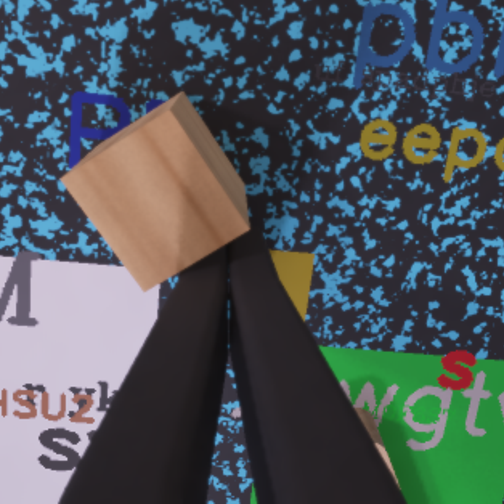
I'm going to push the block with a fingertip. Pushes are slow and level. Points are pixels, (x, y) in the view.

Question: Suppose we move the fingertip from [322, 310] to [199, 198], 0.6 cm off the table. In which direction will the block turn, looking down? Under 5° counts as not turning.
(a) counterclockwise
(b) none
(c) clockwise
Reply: b
